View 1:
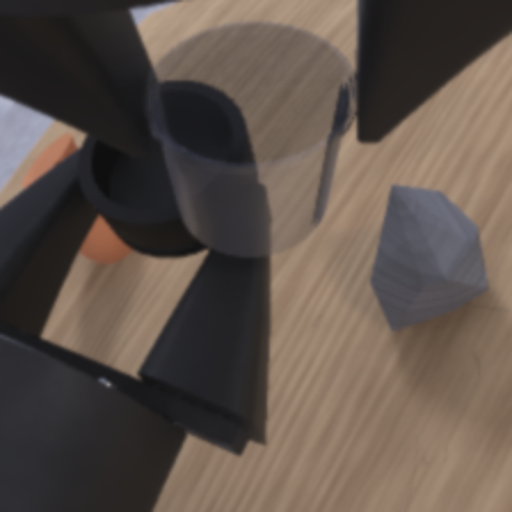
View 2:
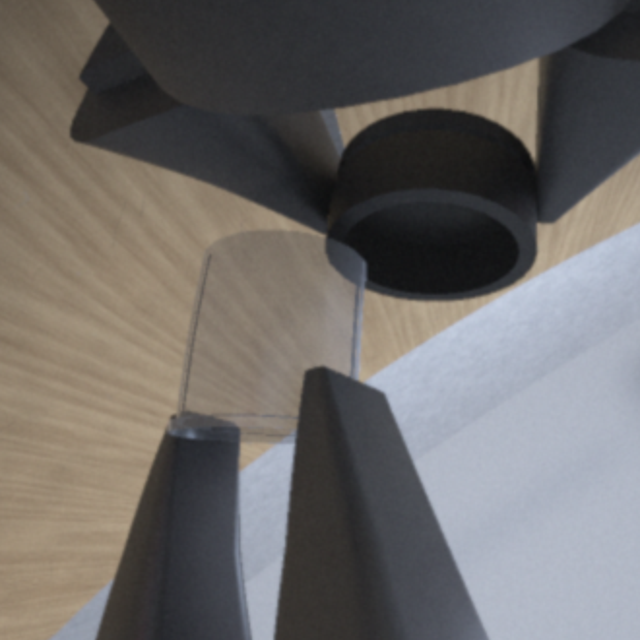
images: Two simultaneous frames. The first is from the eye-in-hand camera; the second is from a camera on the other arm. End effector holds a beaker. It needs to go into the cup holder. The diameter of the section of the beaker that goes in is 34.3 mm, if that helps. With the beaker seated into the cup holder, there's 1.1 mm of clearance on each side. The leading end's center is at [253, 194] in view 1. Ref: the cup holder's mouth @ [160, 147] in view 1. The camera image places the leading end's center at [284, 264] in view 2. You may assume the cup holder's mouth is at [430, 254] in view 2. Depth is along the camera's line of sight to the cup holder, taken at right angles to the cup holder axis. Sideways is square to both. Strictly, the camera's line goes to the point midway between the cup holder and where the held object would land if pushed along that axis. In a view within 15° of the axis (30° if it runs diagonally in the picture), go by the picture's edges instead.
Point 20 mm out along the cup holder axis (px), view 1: [137, 102]
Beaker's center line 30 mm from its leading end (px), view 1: [251, 108]
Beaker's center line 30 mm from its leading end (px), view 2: [267, 405]
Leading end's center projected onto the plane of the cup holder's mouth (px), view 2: [286, 252]
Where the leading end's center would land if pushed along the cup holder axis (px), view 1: [255, 200]
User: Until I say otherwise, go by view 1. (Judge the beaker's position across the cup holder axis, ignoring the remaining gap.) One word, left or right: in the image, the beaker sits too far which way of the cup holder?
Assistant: right
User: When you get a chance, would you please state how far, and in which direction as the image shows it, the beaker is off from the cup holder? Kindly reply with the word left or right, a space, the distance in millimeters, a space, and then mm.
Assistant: right 16 mm
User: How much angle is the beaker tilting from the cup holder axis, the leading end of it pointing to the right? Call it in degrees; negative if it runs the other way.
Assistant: -8.2
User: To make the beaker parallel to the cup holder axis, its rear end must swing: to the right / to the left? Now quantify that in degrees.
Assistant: Left, 8.2°
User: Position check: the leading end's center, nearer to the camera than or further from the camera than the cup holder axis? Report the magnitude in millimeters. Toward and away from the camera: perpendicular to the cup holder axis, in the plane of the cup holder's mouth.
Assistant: Nearer, 25 mm
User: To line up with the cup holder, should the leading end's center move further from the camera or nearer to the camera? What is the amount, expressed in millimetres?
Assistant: Further, 25 mm
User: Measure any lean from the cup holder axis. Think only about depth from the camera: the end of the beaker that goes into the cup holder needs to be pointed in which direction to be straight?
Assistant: Away from the camera
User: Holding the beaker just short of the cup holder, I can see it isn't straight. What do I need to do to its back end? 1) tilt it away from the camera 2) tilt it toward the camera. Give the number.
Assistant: 2
